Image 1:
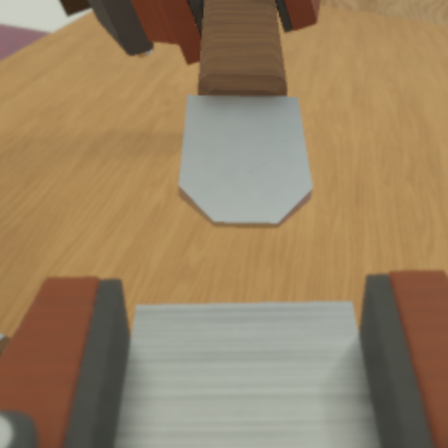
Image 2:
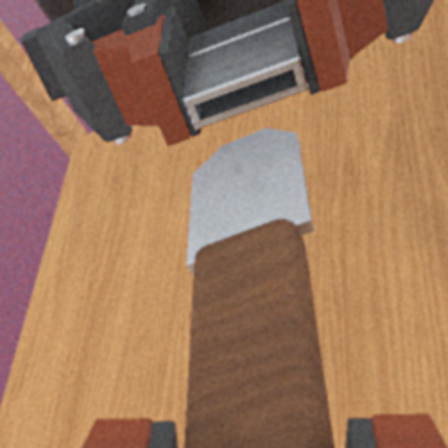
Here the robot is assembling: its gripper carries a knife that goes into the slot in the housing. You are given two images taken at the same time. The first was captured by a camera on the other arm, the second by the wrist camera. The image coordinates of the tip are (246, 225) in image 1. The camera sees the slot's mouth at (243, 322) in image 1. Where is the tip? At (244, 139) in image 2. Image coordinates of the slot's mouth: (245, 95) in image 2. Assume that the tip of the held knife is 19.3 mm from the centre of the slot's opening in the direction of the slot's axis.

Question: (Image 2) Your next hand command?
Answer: Roll the knife 3° clockwise, as seen from its tail end. Then slide it straight in.
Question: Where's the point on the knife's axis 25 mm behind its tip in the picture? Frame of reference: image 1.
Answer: (243, 134)
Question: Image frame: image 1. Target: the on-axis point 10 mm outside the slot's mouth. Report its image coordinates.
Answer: (242, 267)
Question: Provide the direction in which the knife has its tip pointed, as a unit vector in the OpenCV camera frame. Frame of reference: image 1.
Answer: [-0.02, 0.64, -0.77]
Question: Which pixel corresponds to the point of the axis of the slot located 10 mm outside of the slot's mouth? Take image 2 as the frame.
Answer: (246, 116)
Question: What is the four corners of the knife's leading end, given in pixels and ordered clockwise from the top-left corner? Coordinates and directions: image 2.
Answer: (221, 145), (265, 127), (267, 132), (223, 150)
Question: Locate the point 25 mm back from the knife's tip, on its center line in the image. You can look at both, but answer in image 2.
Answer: (247, 207)
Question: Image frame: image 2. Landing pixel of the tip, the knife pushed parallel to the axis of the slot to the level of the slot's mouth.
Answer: (242, 97)
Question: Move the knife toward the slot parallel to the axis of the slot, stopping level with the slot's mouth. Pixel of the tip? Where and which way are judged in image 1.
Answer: (248, 323)
